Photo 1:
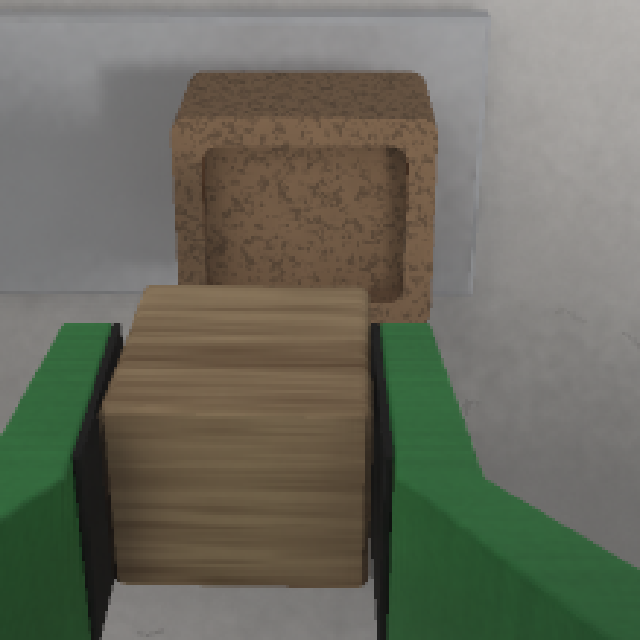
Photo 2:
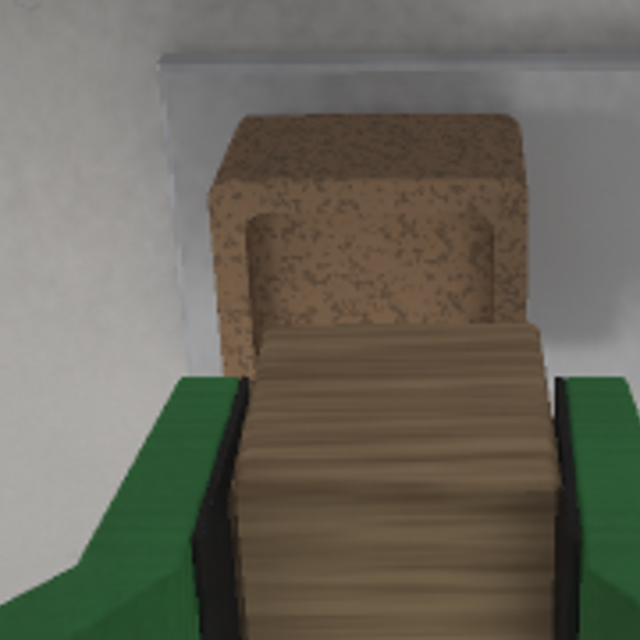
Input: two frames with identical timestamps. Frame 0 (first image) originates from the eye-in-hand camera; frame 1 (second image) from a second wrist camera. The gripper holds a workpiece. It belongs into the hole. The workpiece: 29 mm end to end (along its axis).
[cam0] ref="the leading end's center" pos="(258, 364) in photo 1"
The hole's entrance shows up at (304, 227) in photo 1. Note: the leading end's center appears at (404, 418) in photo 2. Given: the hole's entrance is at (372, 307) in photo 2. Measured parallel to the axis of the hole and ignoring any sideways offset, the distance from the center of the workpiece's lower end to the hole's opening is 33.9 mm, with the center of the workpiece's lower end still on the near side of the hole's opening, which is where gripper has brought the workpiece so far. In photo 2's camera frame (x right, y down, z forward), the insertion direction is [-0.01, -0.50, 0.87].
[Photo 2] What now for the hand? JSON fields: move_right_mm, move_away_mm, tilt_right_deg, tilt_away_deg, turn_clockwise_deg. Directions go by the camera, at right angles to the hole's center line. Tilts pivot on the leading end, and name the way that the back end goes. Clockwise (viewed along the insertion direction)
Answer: {"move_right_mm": -4.1, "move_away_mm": 3.8, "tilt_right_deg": -1, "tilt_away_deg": 0, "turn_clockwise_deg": 0}
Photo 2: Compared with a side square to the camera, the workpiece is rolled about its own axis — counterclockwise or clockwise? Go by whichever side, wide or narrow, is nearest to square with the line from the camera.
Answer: counterclockwise
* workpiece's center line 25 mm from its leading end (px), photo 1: (240, 481)
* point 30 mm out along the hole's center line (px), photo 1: (300, 321)
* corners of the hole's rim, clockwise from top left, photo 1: (200, 146), (409, 146), (403, 303), (206, 302)
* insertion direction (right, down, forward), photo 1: [0.01, -0.49, 0.87]
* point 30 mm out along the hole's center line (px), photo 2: (356, 433)
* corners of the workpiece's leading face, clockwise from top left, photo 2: (270, 328), (532, 325), (529, 503), (282, 506)
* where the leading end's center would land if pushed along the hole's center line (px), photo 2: (414, 278)
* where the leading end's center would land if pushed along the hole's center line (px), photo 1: (269, 251)
